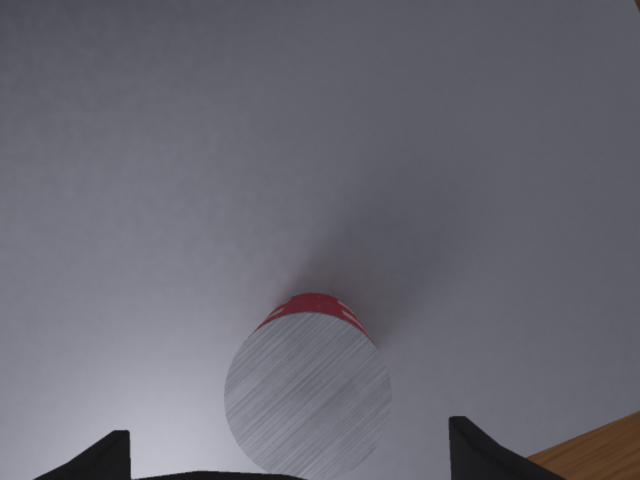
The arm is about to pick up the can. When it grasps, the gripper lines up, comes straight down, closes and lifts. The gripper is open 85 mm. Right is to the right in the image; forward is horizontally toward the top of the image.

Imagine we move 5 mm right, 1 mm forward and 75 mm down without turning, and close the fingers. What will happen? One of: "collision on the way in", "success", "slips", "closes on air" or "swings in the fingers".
success

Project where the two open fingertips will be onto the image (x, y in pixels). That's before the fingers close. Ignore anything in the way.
(209, 394) and (416, 385)

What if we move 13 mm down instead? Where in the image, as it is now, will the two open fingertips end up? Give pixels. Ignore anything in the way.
(146, 453) and (439, 441)

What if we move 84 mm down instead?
(202, 390) and (400, 382)

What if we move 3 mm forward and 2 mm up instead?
(129, 460) and (451, 447)

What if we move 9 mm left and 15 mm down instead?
(119, 449) and (406, 438)

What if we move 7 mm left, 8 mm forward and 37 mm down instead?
(151, 403) and (402, 392)

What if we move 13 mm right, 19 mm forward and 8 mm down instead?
(187, 391) and (487, 379)
